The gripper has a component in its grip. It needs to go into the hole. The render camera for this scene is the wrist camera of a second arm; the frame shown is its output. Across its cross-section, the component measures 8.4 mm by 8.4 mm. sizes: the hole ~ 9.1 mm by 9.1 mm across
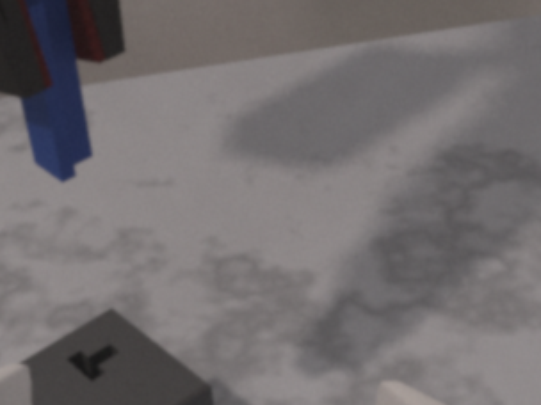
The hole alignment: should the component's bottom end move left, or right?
Left
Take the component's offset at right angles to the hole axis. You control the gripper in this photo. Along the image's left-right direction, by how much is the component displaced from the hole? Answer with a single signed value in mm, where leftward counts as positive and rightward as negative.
-3.4 mm
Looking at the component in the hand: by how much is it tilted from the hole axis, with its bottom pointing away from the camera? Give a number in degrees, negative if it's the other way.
+1
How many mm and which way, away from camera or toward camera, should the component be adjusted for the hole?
3.1 mm toward the camera.
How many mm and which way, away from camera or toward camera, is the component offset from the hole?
3.1 mm away from the camera.
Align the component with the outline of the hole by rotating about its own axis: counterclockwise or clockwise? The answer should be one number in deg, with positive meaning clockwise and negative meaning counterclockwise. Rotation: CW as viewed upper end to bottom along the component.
+1
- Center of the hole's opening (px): [97, 358]
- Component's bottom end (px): [68, 162]
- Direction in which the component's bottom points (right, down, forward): [0.05, 0.66, 0.75]
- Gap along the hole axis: 43.4 mm
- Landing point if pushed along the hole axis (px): [110, 345]
